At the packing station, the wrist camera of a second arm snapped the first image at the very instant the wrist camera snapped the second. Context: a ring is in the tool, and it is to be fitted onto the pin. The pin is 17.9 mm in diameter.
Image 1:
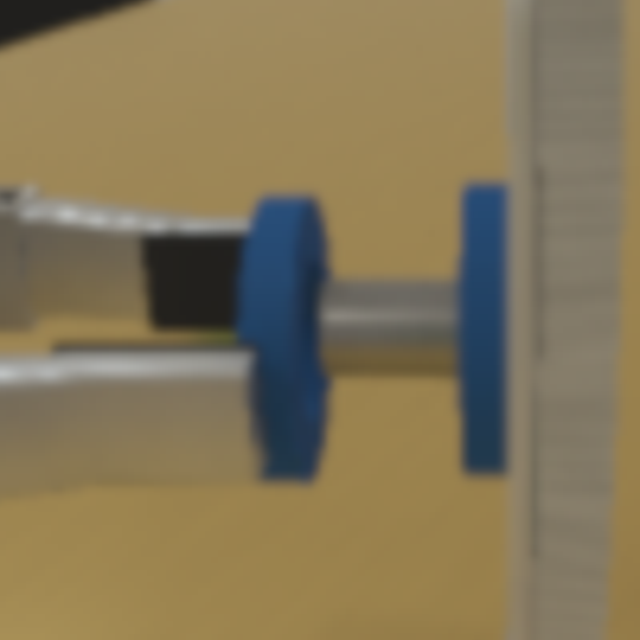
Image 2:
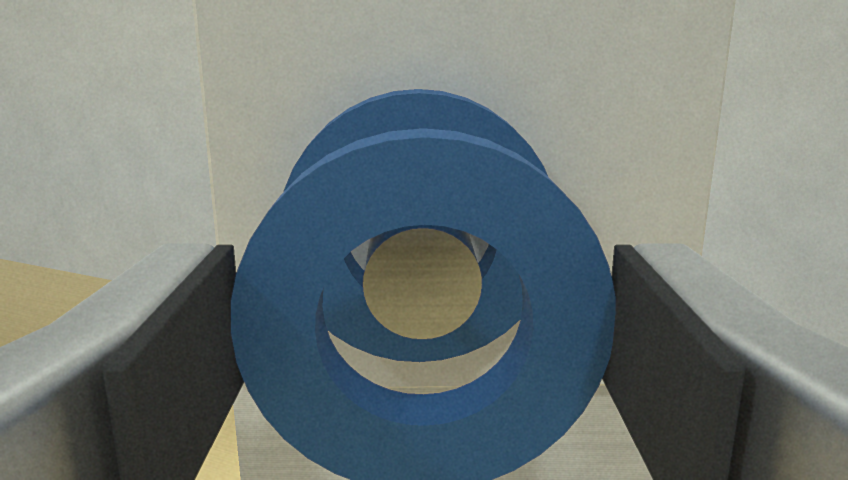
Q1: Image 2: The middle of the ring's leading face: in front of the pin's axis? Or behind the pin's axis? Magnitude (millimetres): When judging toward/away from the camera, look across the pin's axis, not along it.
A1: behind, 2 mm

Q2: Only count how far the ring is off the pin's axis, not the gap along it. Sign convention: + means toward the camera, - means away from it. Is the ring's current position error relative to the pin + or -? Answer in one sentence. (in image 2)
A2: The error is -.

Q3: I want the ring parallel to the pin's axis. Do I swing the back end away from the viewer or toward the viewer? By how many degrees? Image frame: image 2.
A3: away, 1°

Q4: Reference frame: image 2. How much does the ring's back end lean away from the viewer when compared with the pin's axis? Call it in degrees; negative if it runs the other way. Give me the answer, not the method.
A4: -1
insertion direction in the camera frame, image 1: [0.98, 0.02, -0.18]
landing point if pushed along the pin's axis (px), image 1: x=328, y=339
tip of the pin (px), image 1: x=327, y=328
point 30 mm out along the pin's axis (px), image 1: x=164, y=329
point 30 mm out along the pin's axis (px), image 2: x=429, y=387
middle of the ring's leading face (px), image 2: x=423, y=305
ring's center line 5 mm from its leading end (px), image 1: x=286, y=339
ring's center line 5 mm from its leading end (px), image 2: x=423, y=318
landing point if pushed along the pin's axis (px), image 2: x=422, y=298
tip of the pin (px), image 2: x=422, y=285
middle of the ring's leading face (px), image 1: x=314, y=339
